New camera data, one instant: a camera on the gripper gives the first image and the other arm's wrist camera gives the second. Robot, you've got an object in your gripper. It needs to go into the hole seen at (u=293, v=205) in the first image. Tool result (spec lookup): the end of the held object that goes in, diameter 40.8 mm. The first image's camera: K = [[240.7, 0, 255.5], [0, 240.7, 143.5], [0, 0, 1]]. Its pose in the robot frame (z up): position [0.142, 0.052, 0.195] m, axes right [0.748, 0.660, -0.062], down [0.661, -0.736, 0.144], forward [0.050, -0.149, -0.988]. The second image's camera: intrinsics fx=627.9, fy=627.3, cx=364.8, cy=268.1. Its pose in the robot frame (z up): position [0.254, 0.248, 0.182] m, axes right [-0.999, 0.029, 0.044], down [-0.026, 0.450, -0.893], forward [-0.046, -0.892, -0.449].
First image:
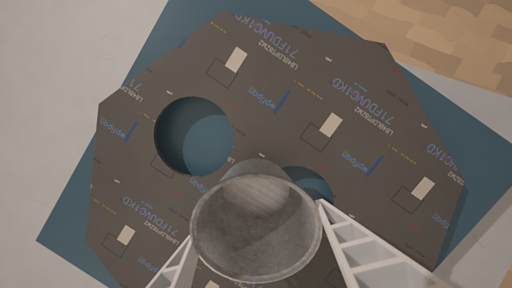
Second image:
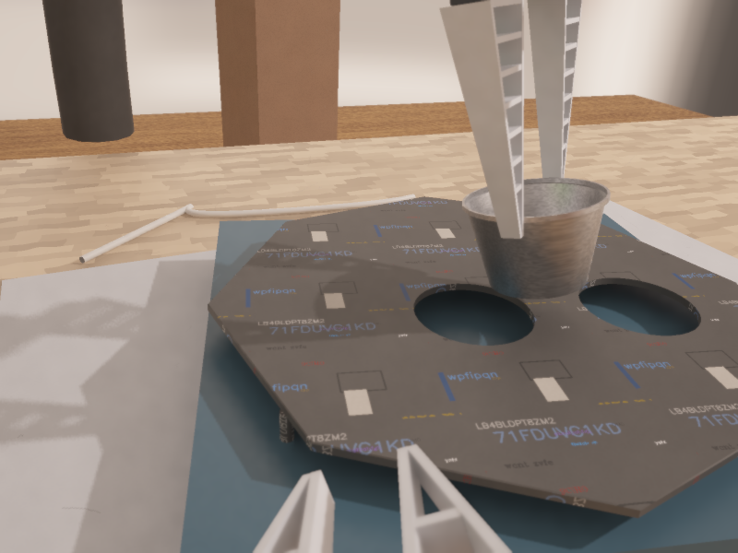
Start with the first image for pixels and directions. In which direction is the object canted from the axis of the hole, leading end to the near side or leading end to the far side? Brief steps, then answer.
If it were straight, the object would be seen about 20° from end-on
It's seen about 31° from end-on
Its back end leans 31 - 20 = 11° to the far side, so its leading end points to the near side
=> near side

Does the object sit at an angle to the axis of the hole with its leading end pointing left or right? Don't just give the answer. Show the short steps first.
Leading end at [256, 190]
30 mm back along its center line: [256, 223]
If it were straight, that would be at [252, 212]
The difference has a component of 3.1 px right
At about 2.13 px/mm, that's 3.1 / 2.13 = 1.5 mm
Its back end leans asin(1.5 / 30) = 3° that way, so its leading end points left
=> left

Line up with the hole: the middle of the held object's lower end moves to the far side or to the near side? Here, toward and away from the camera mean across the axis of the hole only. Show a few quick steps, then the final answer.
The first image: leading end at [256, 190], hole at [293, 205]
The second image: leading end at [537, 279], hole at [473, 311]
Let g be the gap along the axis, d the offset away from the first image's camera, and s the offset to the right in the first image
s ≈ -22.4 mm
In the first image it looks -12.3 mm out along the axis: 0.39 g + 0.91 d + 0.16 s = -12.3
In the second image it looks 17.9 mm out along the axis: 0.87 g + 0.25 d - 0.42 s = 17.9
Solving: g = 14.3 mm, d = -15.7 mm
=> far side

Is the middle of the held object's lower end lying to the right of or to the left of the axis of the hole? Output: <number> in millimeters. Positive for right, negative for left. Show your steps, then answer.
Leading end at [256, 190], hole at [293, 205]
Gap along the axis ≈ 14.2 mm
Pushed straight in, it lands at [257, 183]
Its miss has a component of 34.7 px left
Scale that way ≈ 1.55 px/mm
Offset = 34.7 / 1.55 = 22.4 mm
=> -22.4
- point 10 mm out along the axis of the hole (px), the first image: [294, 211]
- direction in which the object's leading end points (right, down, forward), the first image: [0.00, -0.34, 0.94]
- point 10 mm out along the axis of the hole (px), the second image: [476, 291]
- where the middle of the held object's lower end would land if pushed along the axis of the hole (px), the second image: [532, 307]

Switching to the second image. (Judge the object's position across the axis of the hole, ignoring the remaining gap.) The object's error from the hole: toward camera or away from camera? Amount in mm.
Away from camera, 12.5 mm.

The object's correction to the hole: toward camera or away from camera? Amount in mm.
Toward camera, 12.5 mm.

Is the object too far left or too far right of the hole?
right

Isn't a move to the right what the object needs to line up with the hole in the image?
No

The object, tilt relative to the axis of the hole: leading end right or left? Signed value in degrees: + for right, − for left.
+11

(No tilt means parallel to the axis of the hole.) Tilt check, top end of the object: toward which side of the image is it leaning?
Left
